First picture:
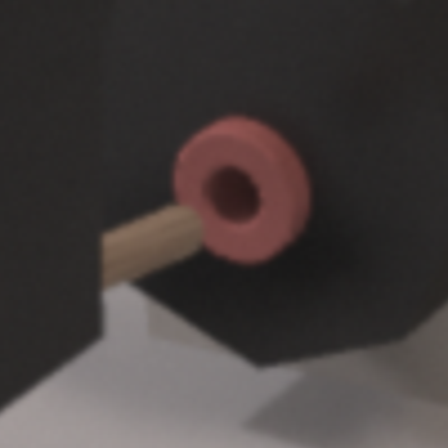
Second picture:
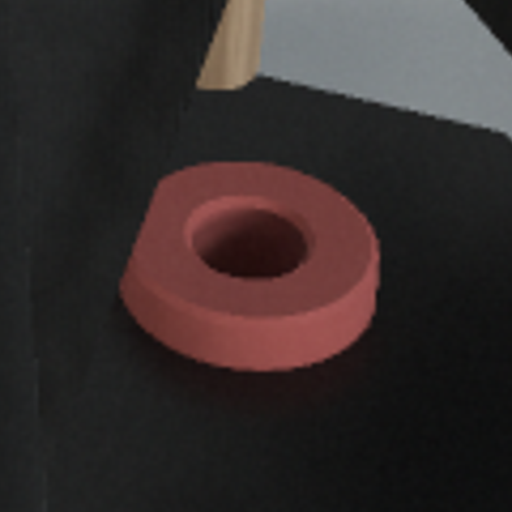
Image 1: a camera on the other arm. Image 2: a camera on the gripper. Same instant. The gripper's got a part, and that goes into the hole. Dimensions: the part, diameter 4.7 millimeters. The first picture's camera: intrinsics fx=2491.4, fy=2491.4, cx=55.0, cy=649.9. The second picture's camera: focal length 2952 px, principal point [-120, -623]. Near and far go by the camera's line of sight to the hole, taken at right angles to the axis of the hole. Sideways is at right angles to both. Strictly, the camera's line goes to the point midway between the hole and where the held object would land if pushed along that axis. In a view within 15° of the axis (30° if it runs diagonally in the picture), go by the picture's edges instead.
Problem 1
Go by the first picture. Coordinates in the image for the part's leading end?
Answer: [182, 229]
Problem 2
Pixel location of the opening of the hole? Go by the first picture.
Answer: [232, 197]
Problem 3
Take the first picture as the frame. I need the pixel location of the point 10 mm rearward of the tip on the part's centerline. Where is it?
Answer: [125, 254]
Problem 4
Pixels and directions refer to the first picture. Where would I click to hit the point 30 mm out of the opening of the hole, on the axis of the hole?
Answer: [63, 316]
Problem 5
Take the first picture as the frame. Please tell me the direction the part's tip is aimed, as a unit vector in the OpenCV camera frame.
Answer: [0.58, -0.36, 0.74]
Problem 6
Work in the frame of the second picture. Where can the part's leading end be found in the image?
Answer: [214, 58]
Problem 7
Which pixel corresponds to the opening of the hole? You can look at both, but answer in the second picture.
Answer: [249, 236]
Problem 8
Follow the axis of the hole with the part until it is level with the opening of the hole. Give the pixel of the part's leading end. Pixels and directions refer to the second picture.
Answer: [204, 266]
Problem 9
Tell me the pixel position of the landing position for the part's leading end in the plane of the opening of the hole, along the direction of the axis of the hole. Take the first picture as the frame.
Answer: [254, 178]
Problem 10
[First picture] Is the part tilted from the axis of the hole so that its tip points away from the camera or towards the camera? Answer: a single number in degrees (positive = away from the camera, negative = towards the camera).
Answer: 5
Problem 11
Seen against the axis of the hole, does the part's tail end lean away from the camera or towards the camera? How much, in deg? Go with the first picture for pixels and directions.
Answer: towards, 5°
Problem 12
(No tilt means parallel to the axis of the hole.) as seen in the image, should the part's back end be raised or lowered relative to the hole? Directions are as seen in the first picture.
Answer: it should be lowered.
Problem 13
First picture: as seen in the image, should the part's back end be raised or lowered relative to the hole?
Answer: it should be lowered.
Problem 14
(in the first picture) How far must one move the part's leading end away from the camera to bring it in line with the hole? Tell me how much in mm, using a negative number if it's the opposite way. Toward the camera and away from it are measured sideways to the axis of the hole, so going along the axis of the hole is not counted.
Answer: 4
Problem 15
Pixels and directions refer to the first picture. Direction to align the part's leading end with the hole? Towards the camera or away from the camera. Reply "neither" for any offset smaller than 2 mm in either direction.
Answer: away
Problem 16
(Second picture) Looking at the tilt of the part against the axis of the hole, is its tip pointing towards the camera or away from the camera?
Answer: away
